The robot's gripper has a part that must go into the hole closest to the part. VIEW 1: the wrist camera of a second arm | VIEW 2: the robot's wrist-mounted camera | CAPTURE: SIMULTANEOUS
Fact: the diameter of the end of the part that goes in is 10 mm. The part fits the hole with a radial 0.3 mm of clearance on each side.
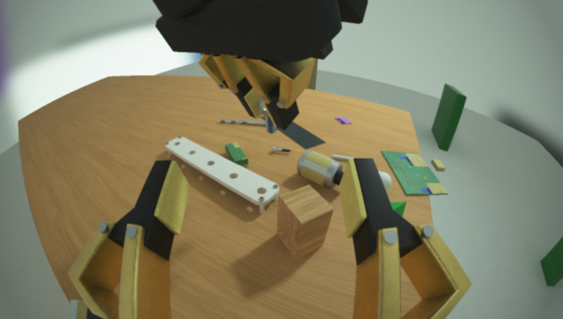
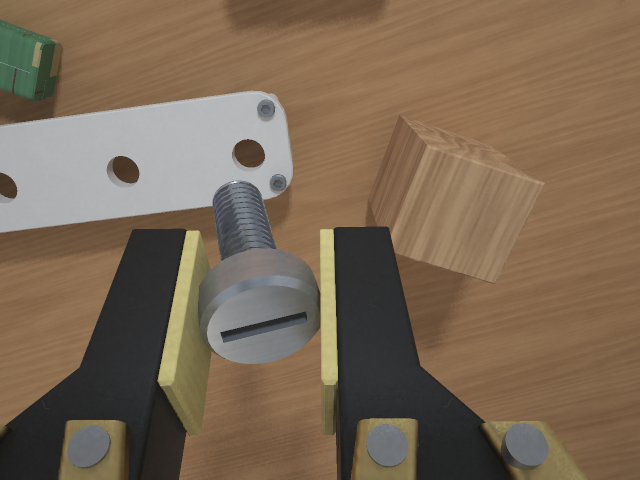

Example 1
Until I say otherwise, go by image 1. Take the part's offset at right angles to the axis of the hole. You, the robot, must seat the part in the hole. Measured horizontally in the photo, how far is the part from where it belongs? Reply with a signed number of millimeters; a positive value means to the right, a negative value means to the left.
+9.8 mm
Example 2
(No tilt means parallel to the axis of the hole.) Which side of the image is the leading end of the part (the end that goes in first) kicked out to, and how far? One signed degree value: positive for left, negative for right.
-3°
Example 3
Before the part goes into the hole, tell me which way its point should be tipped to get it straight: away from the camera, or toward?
Toward
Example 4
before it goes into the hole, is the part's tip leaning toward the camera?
no
